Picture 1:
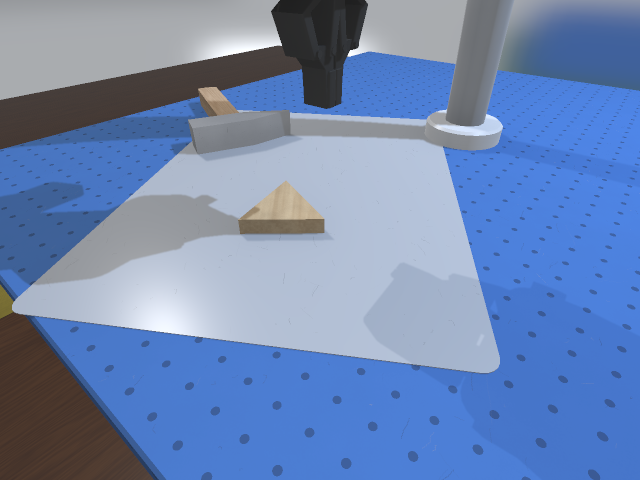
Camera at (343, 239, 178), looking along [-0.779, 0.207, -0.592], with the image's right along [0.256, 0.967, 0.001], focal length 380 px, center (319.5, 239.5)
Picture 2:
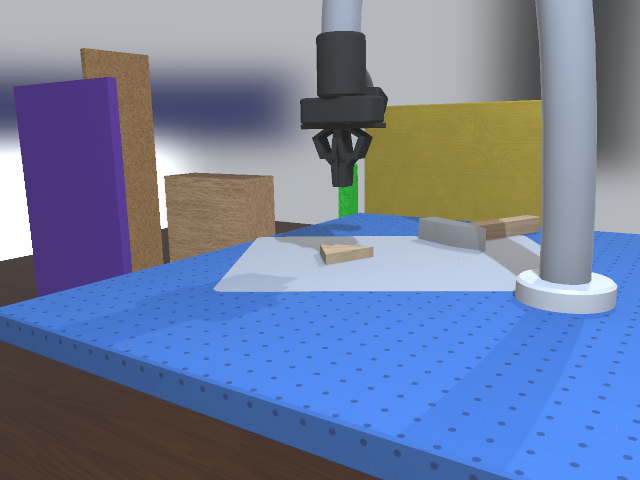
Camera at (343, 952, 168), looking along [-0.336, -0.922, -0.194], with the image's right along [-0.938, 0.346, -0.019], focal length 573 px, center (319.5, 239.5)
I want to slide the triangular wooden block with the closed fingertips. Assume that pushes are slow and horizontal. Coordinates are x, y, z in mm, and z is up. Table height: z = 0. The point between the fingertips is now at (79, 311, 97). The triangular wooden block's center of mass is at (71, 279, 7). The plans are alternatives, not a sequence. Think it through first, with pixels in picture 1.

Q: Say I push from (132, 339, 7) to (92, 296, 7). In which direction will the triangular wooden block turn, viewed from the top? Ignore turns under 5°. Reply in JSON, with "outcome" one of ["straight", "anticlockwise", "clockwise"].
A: Center of mass: (283, 211)
Path: (375, 243) to (308, 222)
Looking along the push, its line passes 4 mm left of the center of mass.
That leaves almost no lever to turn it.
Answer: {"outcome": "straight"}

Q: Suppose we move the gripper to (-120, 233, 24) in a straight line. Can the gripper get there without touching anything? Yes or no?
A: Path of the gripper's tip: (322, 103) to (215, 122)
Height above the table: 97 mm to 24 mm
After 205 mm, a finger hits the hammer at (220, 117).
Answer: No
